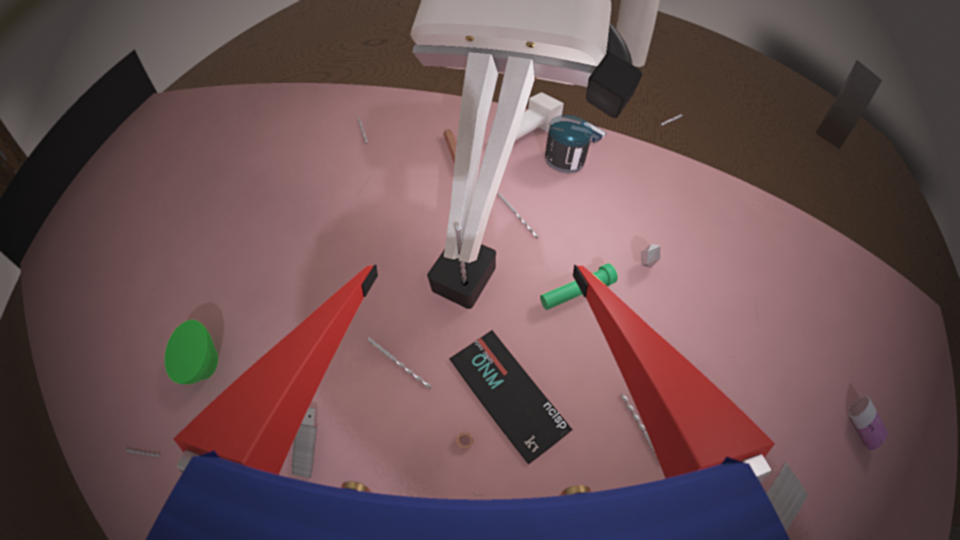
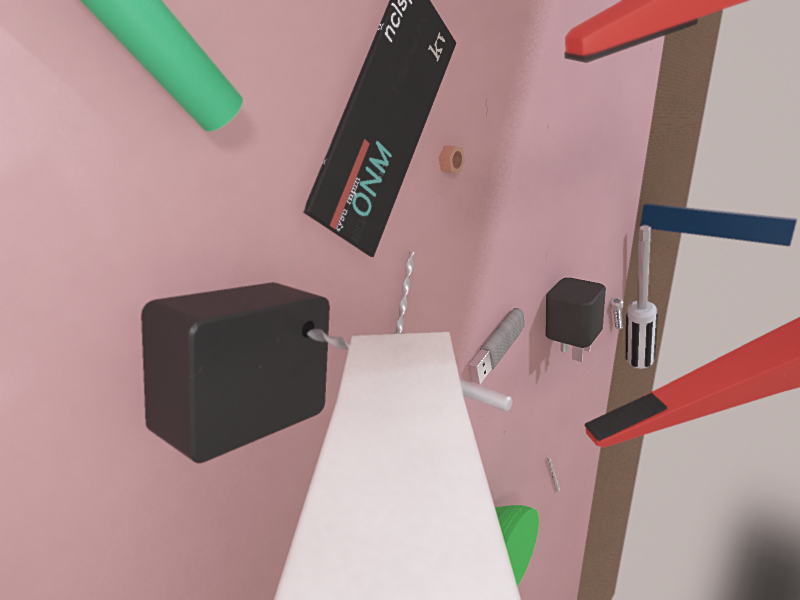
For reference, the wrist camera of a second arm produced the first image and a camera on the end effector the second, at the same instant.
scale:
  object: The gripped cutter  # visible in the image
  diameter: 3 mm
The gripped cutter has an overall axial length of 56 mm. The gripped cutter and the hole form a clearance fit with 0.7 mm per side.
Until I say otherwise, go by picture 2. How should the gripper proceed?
It's lined up and straight, so guide it straight in.
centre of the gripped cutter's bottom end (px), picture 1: (464, 281)
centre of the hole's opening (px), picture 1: (464, 282)
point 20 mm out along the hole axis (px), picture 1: (463, 266)
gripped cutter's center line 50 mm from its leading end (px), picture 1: (458, 234)
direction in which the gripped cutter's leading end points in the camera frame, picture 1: [0.02, 0.52, 0.85]
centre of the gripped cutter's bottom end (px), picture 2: (311, 332)
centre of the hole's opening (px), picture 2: (308, 329)
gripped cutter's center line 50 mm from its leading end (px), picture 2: (482, 394)
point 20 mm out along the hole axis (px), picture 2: (366, 350)
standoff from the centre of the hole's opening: 1 mm
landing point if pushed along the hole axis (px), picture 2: (308, 331)
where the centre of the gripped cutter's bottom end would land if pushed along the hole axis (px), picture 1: (464, 282)

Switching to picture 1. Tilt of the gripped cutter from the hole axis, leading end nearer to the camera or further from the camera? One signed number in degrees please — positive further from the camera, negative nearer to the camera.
0
